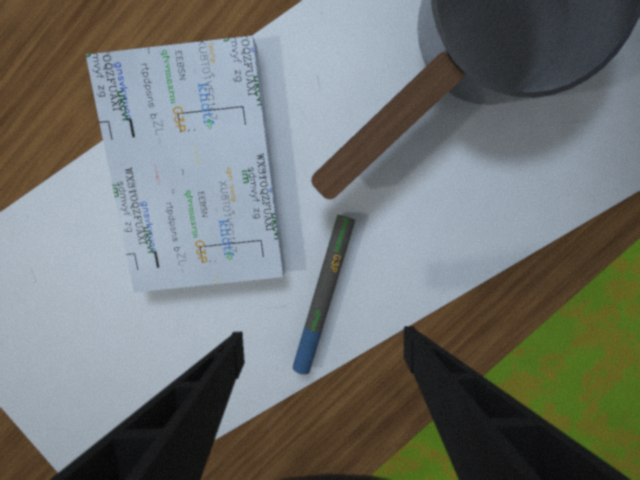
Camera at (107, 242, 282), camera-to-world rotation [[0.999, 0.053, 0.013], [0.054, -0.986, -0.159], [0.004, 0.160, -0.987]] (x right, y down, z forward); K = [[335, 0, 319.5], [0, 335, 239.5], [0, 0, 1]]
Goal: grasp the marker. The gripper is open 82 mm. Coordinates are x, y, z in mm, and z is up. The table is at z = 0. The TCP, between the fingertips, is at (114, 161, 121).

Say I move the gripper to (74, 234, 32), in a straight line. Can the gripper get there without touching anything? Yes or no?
No

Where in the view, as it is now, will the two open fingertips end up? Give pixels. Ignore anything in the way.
(218, 195) and (328, 191)

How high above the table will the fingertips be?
32 mm

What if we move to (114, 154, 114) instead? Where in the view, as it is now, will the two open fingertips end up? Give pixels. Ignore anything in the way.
(248, 353) and (400, 349)

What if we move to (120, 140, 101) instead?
(261, 365) and (401, 360)

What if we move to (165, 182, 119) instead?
(346, 312) and (506, 307)

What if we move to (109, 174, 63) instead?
(256, 288) and (377, 285)
